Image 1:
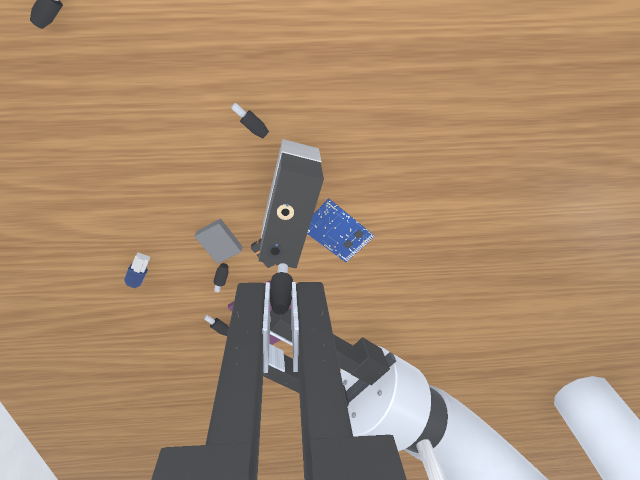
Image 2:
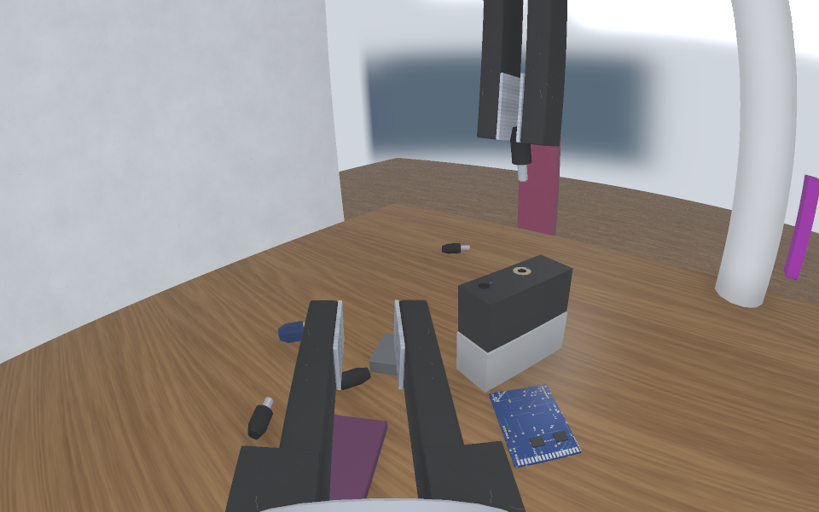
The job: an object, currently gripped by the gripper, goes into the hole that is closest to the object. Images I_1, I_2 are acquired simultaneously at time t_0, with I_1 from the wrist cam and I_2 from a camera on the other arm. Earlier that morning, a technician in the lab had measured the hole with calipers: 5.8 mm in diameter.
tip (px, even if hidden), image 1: [283, 266]
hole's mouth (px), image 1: [285, 212]
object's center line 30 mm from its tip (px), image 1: [280, 307]
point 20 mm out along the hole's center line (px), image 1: [284, 226]
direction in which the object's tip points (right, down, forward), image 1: [-0.03, -0.62, 0.79]
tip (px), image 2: [523, 180]
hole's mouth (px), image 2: [522, 270]
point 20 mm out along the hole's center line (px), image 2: [523, 241]
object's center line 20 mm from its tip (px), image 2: [520, 147]
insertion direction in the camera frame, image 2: [0.06, 0.92, 0.40]
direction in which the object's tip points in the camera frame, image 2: [0.16, 0.88, 0.45]
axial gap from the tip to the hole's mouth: 58.9 mm
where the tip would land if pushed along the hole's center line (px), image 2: [518, 272]
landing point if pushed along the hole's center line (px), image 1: [284, 216]
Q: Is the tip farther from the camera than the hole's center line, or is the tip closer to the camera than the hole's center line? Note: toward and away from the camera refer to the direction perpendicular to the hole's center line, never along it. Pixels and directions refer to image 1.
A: farther
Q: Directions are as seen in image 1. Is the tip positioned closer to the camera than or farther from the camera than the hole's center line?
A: farther
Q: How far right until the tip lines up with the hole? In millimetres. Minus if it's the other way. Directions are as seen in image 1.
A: +0.3
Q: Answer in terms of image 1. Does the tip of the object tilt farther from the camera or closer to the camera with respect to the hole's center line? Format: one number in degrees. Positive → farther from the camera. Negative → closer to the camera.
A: -7.0
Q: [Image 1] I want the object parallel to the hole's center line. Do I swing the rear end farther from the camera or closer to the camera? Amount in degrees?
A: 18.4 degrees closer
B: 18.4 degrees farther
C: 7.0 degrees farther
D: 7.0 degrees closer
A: D
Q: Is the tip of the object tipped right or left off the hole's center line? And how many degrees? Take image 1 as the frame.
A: right, 1.3 degrees
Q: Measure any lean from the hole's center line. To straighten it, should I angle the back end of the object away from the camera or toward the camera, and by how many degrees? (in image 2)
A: Away from the camera, 5.3 degrees
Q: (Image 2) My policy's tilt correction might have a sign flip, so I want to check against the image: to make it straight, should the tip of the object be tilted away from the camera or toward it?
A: The tip should be tilted toward the camera.
